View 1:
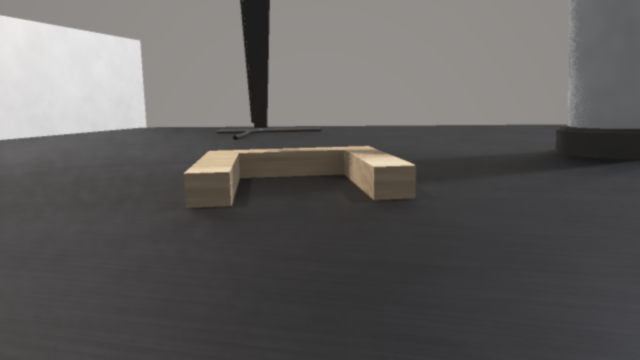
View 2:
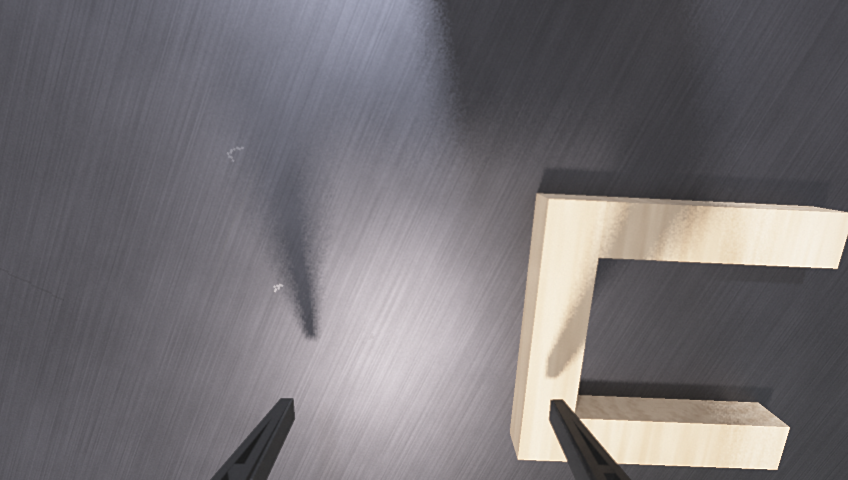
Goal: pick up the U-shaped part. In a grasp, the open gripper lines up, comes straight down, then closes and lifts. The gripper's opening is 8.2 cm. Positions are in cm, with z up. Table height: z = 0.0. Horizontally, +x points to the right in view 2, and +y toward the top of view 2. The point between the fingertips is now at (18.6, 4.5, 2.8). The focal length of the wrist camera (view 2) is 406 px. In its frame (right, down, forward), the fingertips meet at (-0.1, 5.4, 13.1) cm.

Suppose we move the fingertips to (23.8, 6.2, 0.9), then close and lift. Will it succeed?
Yes.
